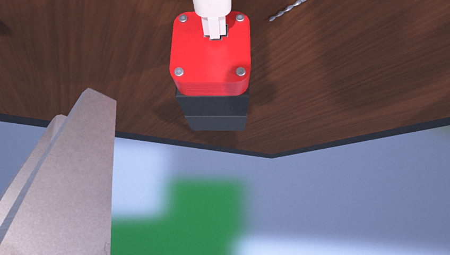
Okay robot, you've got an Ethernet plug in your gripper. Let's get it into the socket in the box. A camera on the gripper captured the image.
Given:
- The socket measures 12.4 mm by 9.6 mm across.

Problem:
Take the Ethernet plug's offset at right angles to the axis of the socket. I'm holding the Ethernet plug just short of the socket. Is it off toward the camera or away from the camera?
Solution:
It's off toward the camera.
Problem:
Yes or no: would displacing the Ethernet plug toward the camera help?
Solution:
No
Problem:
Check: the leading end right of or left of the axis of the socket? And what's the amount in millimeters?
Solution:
0.5 mm left
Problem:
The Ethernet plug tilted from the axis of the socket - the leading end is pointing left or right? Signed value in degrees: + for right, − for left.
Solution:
0
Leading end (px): [215, 30]
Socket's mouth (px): [215, 30]
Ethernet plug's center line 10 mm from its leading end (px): [213, 16]
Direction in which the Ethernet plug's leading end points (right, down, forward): [0.03, 0.30, 0.95]
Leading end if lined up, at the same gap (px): [215, 25]
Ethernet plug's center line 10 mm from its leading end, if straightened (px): [213, 16]
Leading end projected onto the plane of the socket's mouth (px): [215, 35]
